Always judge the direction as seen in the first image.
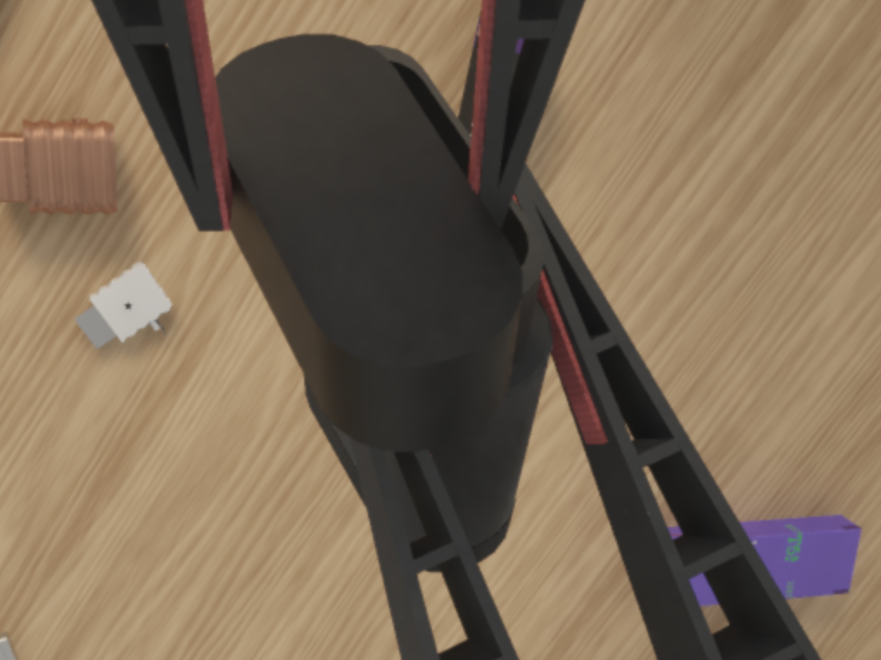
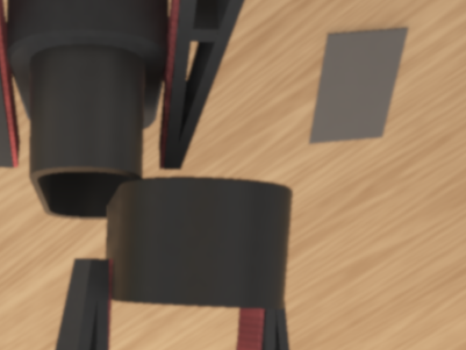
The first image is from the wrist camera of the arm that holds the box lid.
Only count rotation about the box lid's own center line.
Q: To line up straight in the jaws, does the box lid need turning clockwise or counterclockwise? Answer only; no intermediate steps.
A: Clockwise
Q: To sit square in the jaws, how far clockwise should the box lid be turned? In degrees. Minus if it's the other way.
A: 23
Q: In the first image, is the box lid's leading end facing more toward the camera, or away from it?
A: Away
